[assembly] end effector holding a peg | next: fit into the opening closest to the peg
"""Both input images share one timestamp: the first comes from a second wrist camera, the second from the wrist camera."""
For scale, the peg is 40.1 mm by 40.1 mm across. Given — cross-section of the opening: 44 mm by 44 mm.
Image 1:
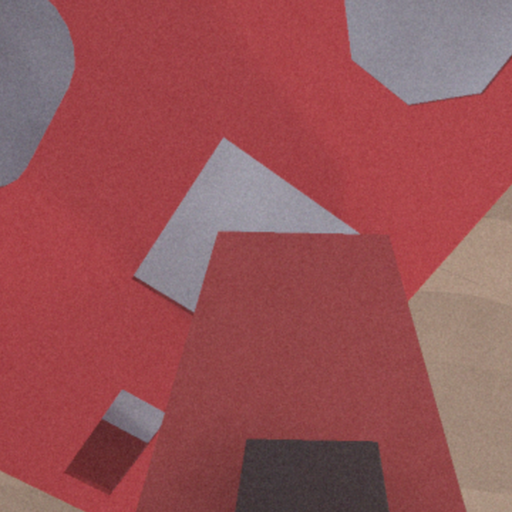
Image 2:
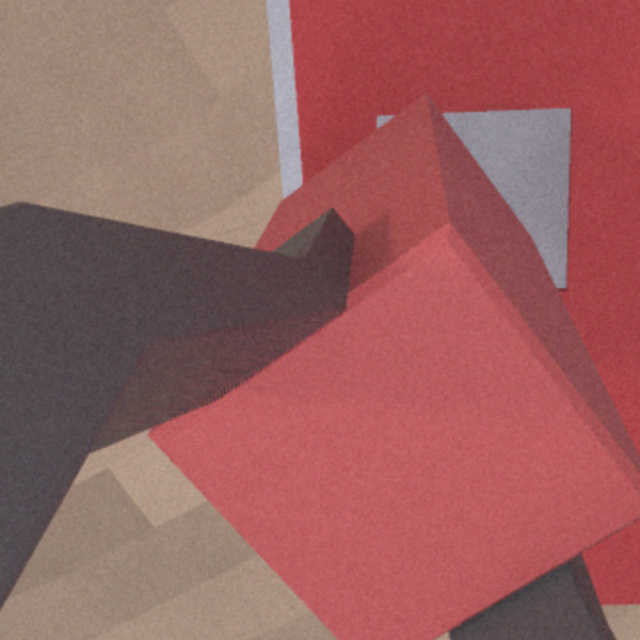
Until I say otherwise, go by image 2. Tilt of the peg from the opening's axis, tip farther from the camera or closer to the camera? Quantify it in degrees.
farther, 1.1°
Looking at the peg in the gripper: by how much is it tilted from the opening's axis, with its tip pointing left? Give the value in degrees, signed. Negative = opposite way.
-1.1
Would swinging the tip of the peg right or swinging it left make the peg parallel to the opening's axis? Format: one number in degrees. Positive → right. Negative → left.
-1.1
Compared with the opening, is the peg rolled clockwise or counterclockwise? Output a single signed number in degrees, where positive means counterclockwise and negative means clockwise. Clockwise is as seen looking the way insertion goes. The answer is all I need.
34.6
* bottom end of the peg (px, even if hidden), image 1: (302, 305)
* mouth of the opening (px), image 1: (250, 261)
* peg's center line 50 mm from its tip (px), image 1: (301, 430)
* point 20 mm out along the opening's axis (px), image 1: (243, 295)
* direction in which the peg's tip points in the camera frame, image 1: [-0.01, -0.52, 0.86]
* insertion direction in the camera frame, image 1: [0.00, -0.49, 0.87]
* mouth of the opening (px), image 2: (475, 206)
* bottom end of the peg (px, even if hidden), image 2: (406, 217)
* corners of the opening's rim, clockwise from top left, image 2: (376, 116), (572, 108), (567, 291), (384, 298)
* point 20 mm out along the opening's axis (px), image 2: (485, 232)
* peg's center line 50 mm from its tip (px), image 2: (407, 296)
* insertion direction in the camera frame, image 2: [-0.01, -0.32, 0.95]
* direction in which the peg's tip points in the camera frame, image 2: [0.02, -0.30, 0.95]
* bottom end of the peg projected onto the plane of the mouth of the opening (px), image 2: (406, 209)
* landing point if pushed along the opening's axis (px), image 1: (302, 295)
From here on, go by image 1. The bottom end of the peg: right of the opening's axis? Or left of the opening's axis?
right
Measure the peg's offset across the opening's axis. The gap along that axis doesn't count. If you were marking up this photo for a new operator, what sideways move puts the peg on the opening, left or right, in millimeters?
Left, 14.1 mm
